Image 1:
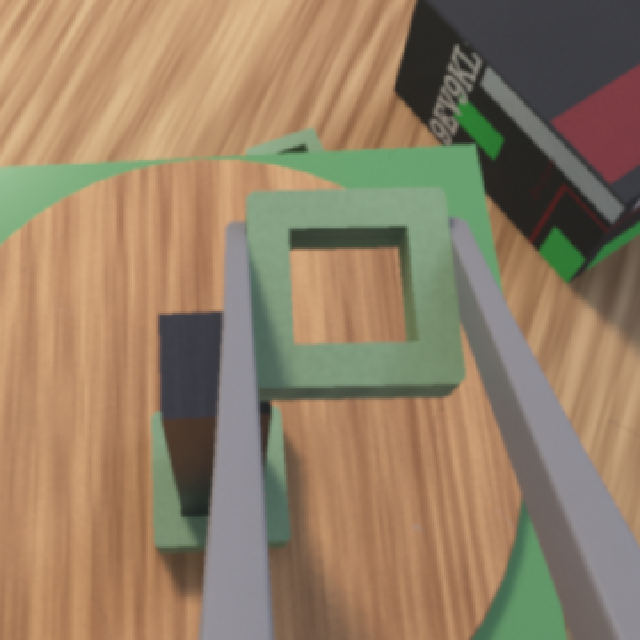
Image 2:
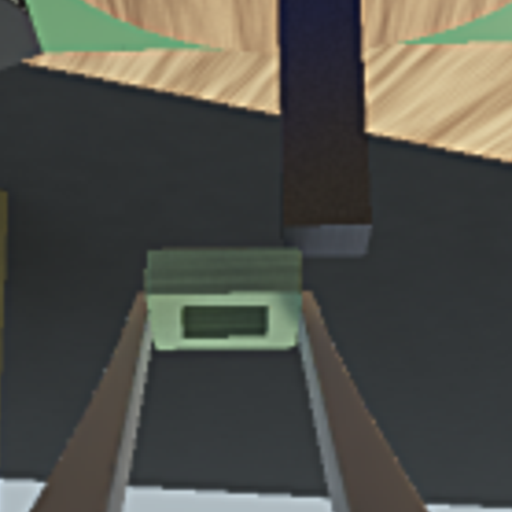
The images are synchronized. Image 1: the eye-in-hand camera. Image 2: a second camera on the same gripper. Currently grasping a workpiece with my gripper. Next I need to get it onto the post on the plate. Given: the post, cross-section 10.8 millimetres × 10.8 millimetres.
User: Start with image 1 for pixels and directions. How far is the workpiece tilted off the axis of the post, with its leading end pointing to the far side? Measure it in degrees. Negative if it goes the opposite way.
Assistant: +4
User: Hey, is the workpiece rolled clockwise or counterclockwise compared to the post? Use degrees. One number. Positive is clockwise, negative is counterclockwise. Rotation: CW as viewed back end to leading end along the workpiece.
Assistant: +2
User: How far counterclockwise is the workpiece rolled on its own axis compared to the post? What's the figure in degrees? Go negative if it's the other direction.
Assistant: -2
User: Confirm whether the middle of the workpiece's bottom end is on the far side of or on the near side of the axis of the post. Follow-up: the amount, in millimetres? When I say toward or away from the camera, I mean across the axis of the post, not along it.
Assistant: Far side, 6.9 mm
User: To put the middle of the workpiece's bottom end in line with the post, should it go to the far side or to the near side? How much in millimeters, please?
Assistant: Near side, 6.9 mm
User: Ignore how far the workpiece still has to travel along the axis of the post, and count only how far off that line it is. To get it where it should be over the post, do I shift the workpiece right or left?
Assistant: left
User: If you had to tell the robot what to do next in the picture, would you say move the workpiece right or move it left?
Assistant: I'd say move it left.
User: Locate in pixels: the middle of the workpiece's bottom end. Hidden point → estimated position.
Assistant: (345, 303)
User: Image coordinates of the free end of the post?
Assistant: (213, 362)
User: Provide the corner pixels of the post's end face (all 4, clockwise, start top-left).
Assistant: (158, 314), (264, 309), (272, 414), (160, 419)
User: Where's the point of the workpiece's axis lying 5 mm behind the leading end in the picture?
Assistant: (350, 287)
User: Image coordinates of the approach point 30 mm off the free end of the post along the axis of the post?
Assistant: (208, 235)
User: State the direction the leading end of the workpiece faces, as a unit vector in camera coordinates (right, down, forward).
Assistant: [0.03, 0.39, 0.92]
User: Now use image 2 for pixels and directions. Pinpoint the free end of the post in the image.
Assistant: (326, 241)
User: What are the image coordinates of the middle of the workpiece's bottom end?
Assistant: (224, 278)
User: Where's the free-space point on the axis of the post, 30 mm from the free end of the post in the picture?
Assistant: (335, 474)
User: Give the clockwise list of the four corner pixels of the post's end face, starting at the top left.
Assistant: (284, 226), (371, 224), (365, 255), (283, 256)
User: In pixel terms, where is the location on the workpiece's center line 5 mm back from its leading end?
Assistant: (224, 314)
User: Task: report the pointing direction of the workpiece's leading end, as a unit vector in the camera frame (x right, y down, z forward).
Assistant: [-0.02, -0.94, 0.35]
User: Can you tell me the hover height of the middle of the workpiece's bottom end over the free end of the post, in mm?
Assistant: 3.2 mm
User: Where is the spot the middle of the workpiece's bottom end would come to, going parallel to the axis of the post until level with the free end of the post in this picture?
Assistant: (223, 255)
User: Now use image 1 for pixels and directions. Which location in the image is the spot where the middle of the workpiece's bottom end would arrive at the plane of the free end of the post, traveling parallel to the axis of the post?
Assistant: (342, 314)
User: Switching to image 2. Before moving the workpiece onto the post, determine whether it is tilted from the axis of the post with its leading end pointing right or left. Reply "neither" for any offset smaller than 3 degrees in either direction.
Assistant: neither
